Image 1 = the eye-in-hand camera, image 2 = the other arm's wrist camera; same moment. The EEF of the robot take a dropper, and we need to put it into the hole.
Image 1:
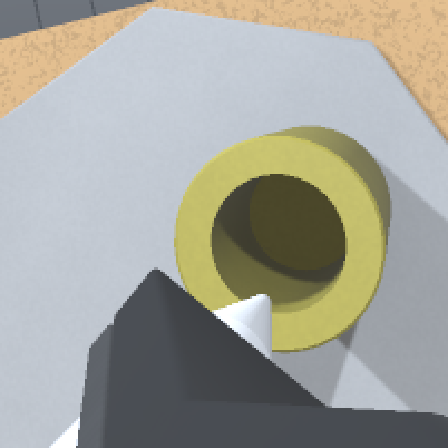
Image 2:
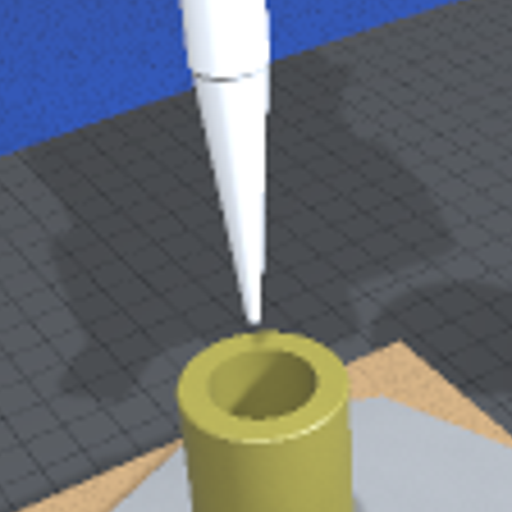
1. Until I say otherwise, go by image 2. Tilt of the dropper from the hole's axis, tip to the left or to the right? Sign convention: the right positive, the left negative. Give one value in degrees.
0

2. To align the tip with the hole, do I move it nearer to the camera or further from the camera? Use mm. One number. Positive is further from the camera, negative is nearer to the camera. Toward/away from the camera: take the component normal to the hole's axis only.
-6.3
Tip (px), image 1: [262, 303]
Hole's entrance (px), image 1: [278, 243]
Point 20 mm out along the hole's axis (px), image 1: [261, 262]
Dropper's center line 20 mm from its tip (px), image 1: [243, 332]
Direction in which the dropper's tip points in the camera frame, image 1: [0.19, 0.15, 0.97]
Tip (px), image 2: [253, 317]
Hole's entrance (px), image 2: [262, 383]
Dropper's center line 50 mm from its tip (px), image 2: [224, 19]
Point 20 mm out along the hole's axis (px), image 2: [252, 276]
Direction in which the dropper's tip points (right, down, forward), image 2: [0.09, 0.76, 0.65]
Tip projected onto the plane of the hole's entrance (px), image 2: [257, 358]
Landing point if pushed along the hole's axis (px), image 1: [269, 294]

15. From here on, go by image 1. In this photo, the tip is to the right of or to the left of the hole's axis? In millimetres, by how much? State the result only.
Left, 1.2 mm

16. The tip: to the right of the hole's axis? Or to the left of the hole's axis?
Left
